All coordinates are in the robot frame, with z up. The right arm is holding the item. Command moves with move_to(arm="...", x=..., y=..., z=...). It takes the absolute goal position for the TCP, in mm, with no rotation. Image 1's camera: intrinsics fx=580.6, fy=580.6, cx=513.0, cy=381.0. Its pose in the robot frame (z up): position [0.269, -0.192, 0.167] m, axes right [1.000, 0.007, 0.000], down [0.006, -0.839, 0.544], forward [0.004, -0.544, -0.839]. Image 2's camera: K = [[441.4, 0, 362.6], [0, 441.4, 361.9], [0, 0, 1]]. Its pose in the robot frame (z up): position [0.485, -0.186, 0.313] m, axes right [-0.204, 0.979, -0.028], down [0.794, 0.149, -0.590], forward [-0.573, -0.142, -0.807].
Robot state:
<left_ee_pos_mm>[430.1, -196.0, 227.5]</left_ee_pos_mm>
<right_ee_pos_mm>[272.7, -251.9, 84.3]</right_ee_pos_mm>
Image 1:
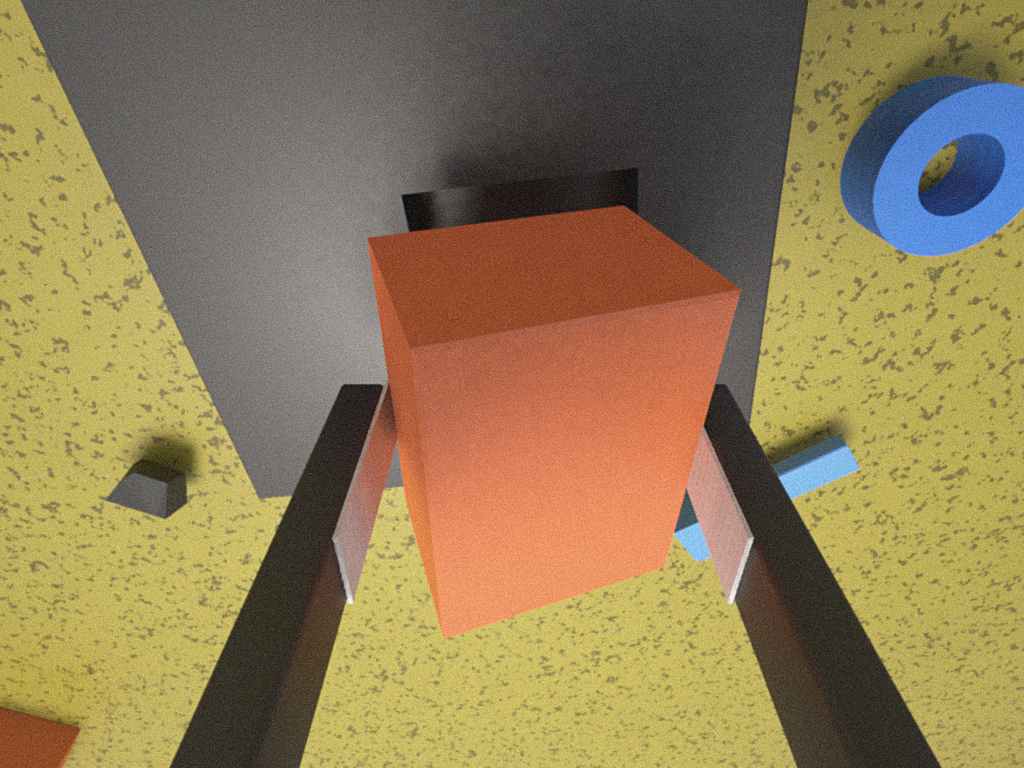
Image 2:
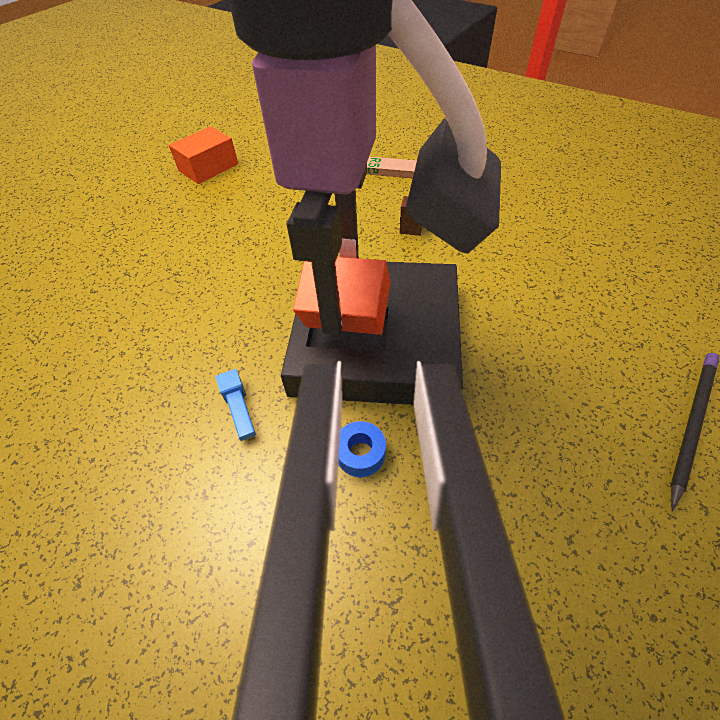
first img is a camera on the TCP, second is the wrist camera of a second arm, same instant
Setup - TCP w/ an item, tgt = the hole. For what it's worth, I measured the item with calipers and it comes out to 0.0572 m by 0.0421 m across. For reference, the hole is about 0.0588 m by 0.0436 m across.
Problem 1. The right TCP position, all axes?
[272.7, -251.9, 84.3]
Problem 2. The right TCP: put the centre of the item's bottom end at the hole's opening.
move_to(arm="right", x=278.9, y=-251.4, z=67.4)
